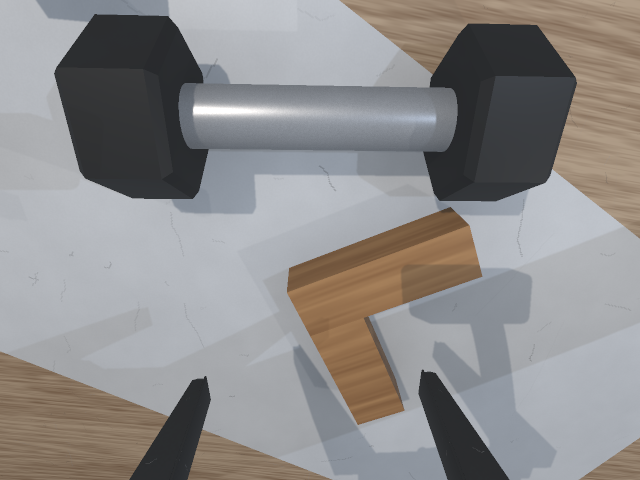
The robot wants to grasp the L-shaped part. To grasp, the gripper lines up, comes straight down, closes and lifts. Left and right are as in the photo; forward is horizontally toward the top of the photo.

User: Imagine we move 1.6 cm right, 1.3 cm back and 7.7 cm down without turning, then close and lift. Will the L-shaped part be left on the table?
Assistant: No

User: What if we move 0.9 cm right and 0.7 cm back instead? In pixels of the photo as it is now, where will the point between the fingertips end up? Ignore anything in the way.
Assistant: (339, 398)

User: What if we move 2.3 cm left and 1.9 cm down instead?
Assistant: (256, 348)
